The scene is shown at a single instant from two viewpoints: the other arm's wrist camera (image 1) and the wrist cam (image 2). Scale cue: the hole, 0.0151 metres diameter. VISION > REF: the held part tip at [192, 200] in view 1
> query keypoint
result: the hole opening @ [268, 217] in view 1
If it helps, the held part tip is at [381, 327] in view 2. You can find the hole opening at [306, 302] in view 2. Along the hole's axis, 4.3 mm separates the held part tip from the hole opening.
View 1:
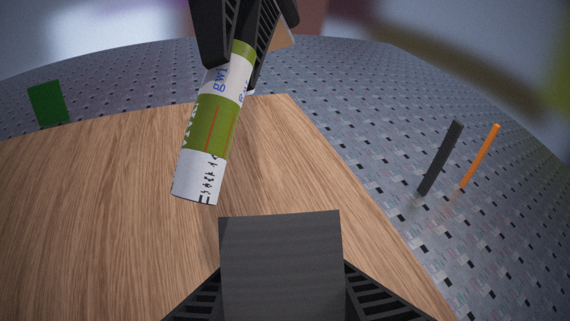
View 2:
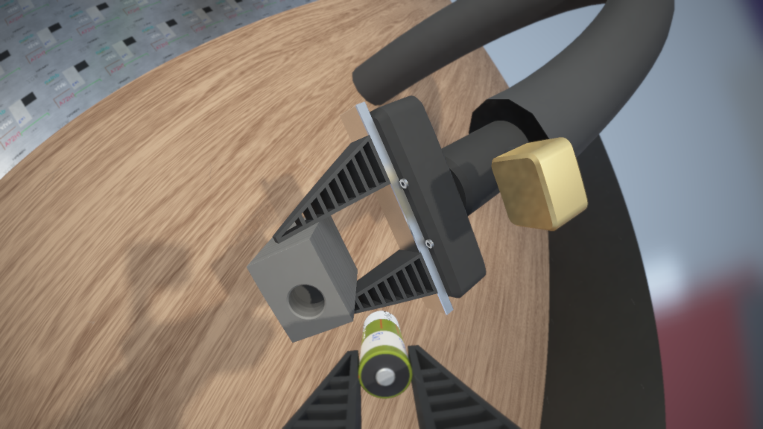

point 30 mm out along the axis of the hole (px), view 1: [264, 141]
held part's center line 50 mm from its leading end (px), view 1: [236, 50]
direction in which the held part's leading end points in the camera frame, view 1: [-0.21, 0.96, -0.17]
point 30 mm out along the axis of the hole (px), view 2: [291, 344]
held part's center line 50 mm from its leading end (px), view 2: [385, 376]
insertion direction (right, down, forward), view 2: [-0.03, -0.24, 0.97]
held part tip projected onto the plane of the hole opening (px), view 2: [380, 322]
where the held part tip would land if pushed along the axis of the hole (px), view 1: [192, 214]
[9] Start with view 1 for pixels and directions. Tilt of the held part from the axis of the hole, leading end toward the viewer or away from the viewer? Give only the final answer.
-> away
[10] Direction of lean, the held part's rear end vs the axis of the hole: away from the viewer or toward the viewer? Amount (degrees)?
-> toward, 9°
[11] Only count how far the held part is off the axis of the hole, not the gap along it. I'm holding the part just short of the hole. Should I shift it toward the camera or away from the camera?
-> I should shift it away from the camera.
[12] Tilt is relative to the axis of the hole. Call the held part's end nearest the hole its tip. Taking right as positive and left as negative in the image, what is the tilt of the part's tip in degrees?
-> -15°
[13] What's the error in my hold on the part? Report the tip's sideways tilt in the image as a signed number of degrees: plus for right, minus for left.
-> -15°
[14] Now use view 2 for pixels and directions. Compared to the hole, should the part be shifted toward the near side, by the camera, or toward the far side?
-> Toward the near side, 4.4 mm.
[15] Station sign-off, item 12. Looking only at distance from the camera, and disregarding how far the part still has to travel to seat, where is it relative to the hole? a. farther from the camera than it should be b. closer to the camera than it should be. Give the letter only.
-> a
